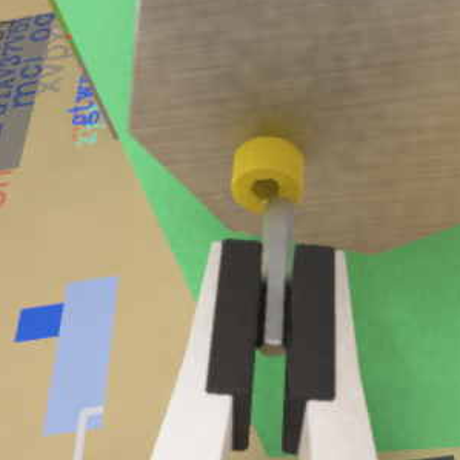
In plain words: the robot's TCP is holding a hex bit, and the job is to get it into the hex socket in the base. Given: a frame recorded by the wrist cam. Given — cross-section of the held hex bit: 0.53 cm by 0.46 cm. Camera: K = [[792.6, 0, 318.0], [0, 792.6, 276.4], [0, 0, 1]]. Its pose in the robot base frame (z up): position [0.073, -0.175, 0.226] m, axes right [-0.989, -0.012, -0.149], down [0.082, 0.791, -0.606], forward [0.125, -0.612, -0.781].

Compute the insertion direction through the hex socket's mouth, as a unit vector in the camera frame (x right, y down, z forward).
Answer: [0.01, -0.79, 0.61]
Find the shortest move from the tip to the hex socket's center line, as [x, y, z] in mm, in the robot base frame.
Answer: [1.6, 0.0, 3.1]
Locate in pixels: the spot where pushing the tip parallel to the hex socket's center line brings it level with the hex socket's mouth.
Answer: (279,203)
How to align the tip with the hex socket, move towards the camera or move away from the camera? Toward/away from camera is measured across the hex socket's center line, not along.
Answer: Towards
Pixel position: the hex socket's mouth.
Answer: (266,192)
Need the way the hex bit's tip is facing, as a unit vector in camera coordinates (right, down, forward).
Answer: [0.01, -0.81, 0.58]
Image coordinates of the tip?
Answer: (279,203)
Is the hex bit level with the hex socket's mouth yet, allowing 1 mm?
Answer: Yes
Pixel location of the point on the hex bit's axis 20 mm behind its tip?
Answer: (275,296)
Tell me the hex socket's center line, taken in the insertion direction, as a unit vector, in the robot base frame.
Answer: [0.00, -1.00, 0.00]
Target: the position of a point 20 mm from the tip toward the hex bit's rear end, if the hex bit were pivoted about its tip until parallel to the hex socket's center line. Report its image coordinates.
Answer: (274,293)
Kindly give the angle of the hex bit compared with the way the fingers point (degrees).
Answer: 2
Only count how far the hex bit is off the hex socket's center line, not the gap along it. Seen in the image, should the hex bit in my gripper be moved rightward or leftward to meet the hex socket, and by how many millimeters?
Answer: Leftward, 2.3 mm
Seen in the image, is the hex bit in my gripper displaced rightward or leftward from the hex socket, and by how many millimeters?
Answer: Rightward, 2.3 mm
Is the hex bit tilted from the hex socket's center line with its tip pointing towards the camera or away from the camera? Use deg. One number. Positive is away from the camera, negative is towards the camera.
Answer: -2
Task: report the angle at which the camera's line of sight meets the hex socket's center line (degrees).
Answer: 46
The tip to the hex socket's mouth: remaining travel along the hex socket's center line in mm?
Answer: 0.2 mm
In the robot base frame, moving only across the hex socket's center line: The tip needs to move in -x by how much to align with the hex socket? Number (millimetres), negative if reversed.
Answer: -1.6
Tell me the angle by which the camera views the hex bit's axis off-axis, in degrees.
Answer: 49
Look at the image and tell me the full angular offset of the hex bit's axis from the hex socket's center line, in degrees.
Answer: 2
